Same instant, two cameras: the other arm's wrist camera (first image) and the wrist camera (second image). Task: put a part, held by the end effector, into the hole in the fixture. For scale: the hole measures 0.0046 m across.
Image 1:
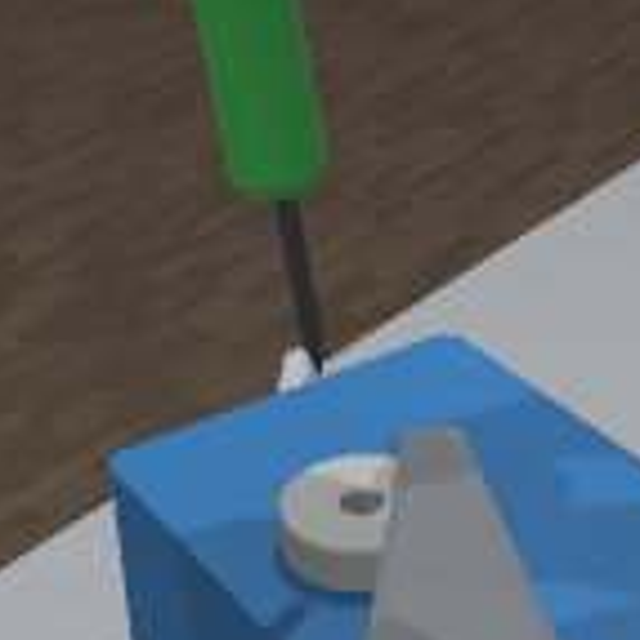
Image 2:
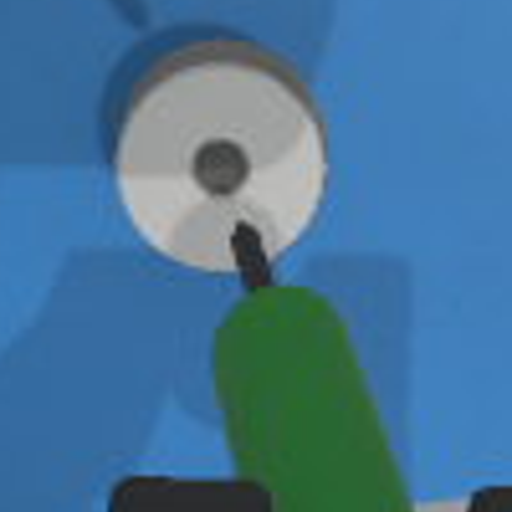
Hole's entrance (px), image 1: [362, 499]
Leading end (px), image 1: [320, 374]
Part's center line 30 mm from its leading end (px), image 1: [264, 93]
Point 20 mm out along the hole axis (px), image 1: [354, 334]
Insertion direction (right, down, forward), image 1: [0.06, 0.88, 0.48]
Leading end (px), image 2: [240, 221]
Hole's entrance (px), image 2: [219, 169]
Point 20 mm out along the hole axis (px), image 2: [210, 294]
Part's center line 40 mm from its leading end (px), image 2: [323, 503]
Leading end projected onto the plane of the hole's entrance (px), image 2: [244, 133]
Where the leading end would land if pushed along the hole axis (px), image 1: [327, 497]
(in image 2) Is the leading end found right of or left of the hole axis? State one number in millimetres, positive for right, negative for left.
1.9
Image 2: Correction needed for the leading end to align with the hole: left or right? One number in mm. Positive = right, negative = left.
-1.9
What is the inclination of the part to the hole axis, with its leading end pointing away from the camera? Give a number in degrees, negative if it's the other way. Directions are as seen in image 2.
5
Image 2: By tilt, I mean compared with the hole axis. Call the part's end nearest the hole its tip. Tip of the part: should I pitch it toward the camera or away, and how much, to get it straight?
Toward, 5°
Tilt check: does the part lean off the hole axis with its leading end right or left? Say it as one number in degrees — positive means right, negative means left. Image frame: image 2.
-8
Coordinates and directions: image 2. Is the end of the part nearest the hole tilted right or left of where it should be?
left
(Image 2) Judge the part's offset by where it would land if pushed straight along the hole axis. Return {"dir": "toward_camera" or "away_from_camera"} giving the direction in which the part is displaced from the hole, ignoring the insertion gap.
{"dir": "toward_camera"}
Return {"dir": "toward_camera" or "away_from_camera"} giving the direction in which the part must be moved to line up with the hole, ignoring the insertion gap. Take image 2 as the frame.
{"dir": "away_from_camera"}
